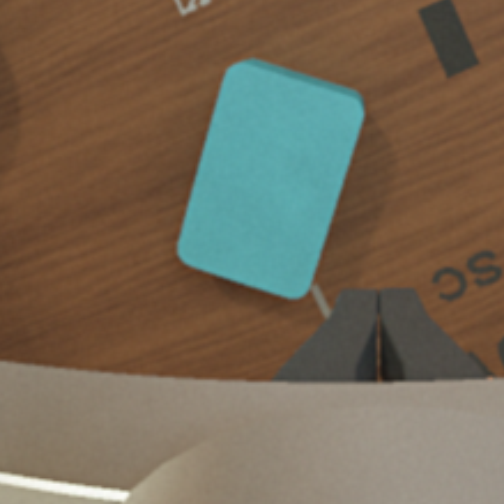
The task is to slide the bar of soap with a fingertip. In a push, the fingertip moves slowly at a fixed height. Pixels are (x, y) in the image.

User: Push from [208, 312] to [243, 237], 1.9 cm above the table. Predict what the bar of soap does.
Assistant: It slides along with almost no turn.
